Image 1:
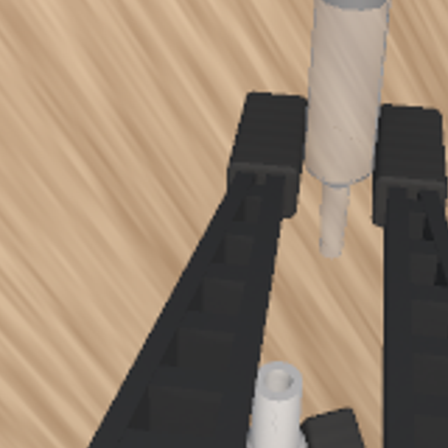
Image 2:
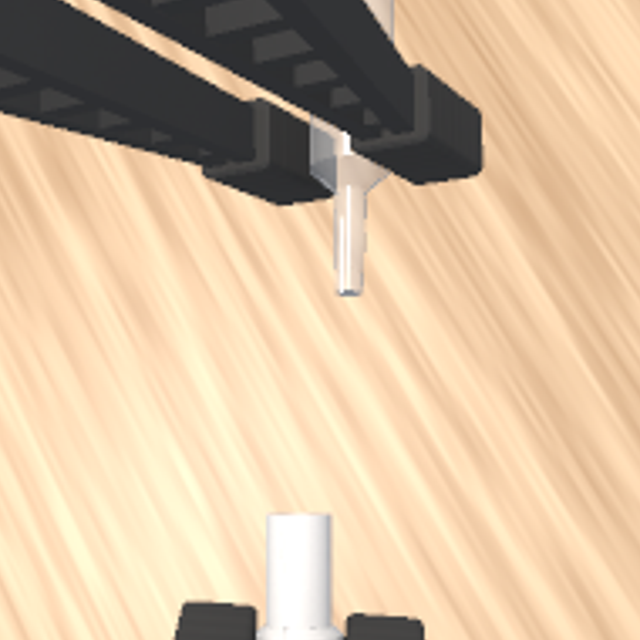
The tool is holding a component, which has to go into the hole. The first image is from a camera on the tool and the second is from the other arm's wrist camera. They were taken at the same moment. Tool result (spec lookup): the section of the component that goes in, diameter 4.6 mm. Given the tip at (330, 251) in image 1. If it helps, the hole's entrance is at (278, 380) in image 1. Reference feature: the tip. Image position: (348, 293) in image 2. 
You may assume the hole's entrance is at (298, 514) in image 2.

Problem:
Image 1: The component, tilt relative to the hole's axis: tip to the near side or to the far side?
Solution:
Near side
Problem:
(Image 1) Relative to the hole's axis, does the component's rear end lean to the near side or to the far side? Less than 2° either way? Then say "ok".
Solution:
Far side
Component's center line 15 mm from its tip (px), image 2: (350, 182)
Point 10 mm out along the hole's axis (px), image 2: (298, 439)
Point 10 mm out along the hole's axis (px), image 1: (280, 338)
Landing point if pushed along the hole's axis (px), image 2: (349, 514)
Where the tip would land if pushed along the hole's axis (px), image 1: (319, 381)
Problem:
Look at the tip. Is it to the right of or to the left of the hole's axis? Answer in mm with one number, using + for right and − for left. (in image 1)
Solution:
7.2
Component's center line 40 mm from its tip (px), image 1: (350, 29)
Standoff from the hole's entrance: 29.1 mm
